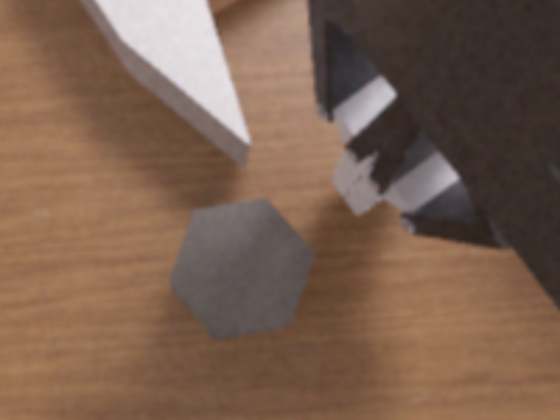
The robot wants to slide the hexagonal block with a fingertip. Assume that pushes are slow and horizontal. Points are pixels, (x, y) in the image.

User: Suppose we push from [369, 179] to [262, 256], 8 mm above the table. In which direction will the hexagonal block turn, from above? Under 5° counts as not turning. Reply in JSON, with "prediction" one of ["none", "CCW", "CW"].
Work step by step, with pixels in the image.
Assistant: In the image, it goes mostly left.
The center of mass is at [239, 271].
The push's line passes through the center of mass.
Pushing left, through the center of mass, slides it with almost no turn.
Answer: {"prediction": "none"}
